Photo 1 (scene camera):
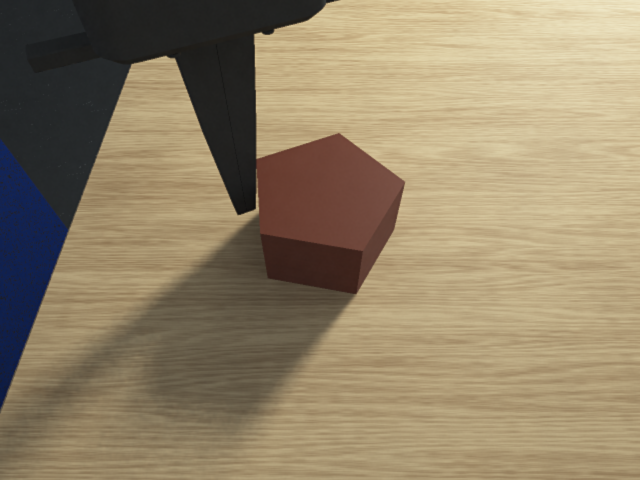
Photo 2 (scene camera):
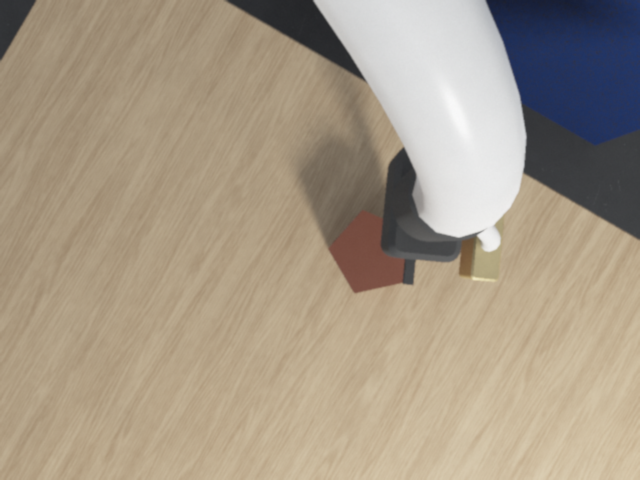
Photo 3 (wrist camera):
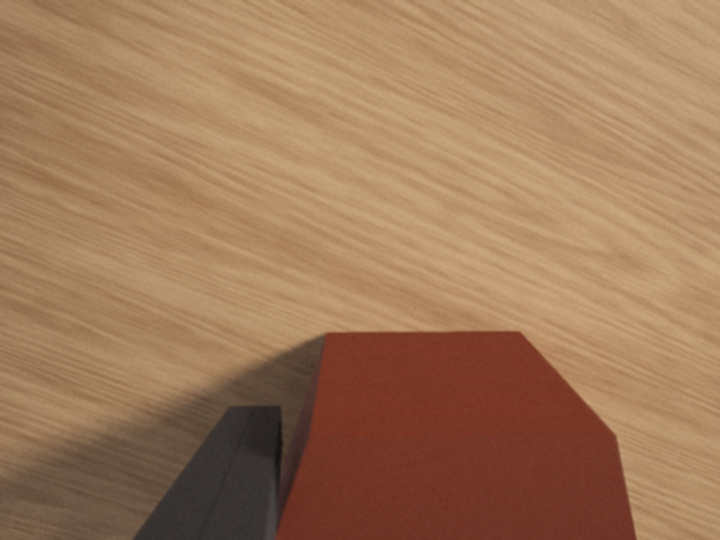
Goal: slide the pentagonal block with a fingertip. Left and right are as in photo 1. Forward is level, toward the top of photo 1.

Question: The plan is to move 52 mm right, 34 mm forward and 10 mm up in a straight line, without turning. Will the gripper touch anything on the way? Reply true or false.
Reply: true
